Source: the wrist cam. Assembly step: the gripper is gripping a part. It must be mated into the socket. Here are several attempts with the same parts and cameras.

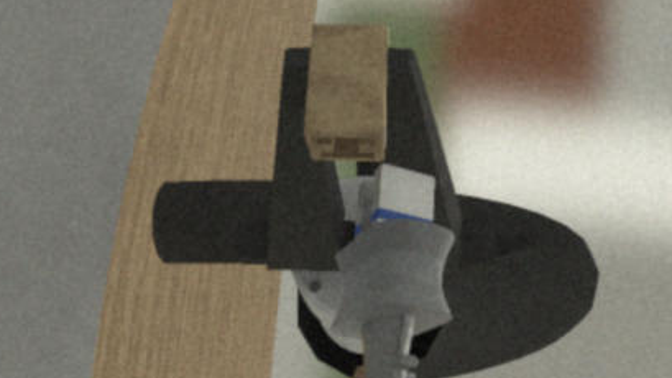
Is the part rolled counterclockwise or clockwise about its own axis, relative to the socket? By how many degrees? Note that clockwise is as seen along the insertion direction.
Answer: Clockwise, 25°

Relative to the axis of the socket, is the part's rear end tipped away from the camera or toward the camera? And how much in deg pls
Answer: Toward, 8°

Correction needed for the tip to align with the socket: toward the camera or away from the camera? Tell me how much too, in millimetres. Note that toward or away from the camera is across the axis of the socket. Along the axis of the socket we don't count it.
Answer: Away, 2.2 mm

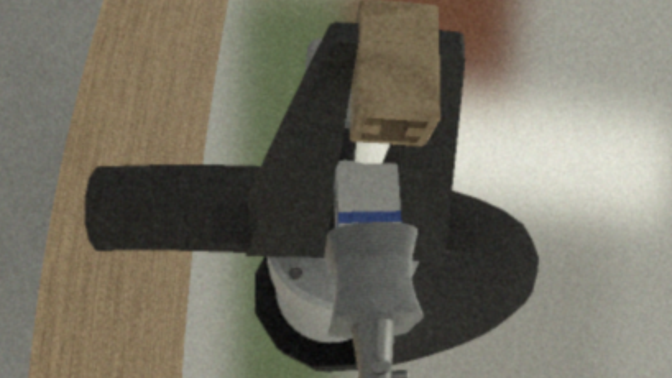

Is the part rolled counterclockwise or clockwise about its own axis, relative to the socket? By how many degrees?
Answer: Counterclockwise, 1°

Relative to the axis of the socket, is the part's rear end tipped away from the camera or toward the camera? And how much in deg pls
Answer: Toward, 4°

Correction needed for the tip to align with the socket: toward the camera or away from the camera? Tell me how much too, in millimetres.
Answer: Away, 0.2 mm

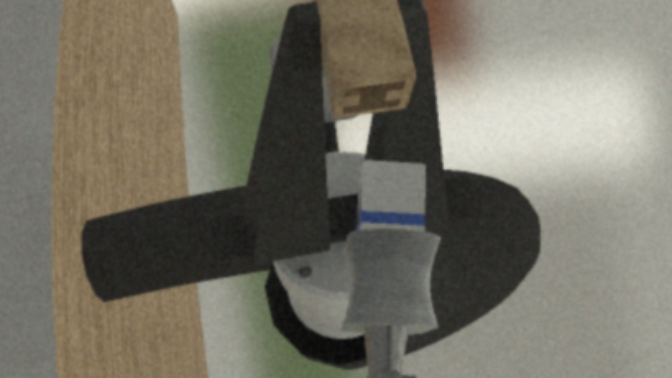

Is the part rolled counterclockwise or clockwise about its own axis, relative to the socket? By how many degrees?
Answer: Clockwise, 1°

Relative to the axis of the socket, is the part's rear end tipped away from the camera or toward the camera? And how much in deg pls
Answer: 0°

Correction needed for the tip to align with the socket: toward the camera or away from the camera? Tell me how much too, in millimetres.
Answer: Away, 2.2 mm

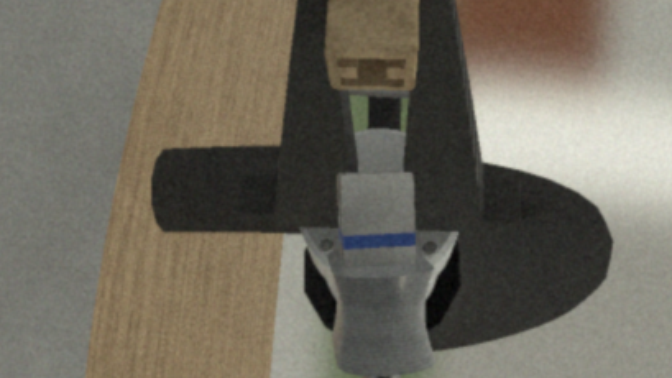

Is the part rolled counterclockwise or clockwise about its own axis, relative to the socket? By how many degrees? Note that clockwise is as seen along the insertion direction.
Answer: Clockwise, 8°

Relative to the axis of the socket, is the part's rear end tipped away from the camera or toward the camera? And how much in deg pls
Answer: Away, 19°

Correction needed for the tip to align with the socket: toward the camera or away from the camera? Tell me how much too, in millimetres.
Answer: Away, 5.5 mm

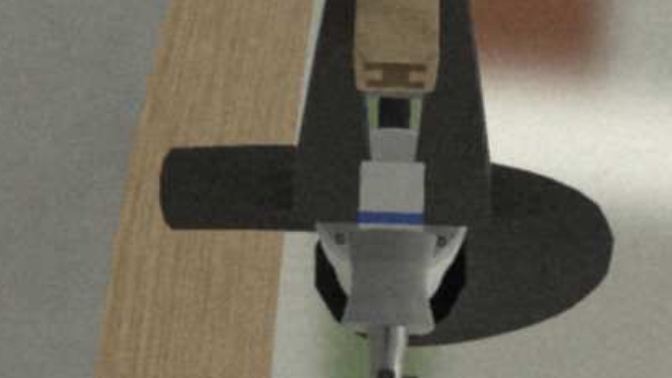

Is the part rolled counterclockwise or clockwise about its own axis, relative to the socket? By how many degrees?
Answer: 0°

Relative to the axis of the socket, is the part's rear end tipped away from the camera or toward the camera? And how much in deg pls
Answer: 0°

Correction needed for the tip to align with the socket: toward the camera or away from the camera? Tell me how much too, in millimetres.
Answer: 0.0 mm

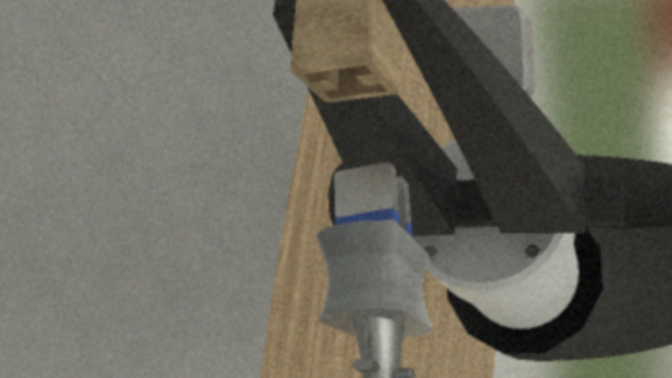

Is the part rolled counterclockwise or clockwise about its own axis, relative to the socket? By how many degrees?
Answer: Clockwise, 1°

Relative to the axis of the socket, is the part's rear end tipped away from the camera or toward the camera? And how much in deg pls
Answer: Toward, 7°

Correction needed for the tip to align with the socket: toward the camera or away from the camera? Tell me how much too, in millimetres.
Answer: Toward, 12.1 mm
